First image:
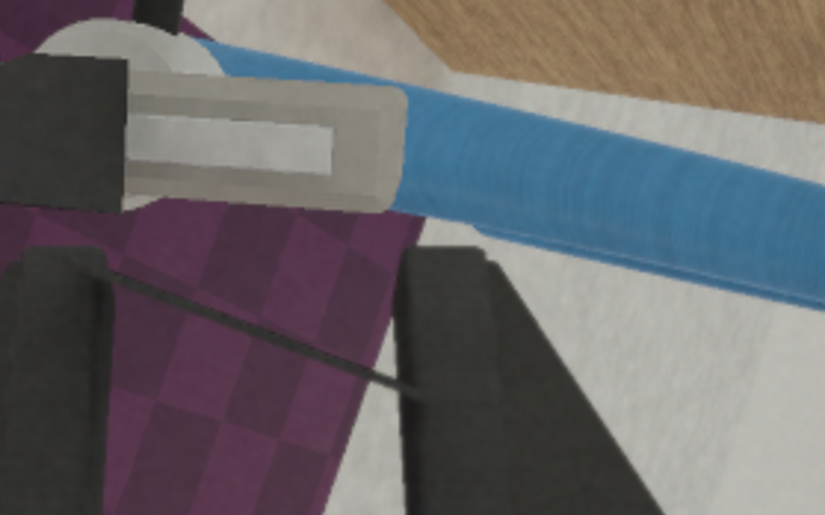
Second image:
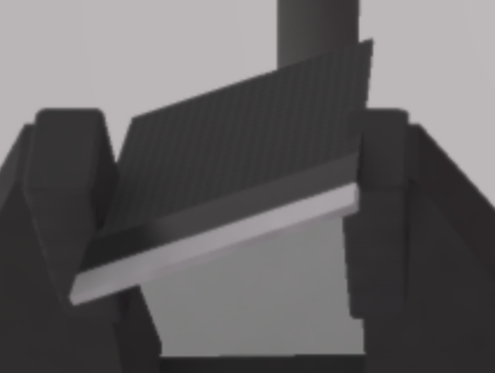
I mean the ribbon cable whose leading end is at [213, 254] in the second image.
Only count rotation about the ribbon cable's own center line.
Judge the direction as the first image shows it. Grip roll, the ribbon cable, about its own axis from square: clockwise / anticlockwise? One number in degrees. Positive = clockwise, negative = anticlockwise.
+20.8

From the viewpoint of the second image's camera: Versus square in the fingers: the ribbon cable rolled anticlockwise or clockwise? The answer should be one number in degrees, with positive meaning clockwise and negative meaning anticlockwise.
-20.8
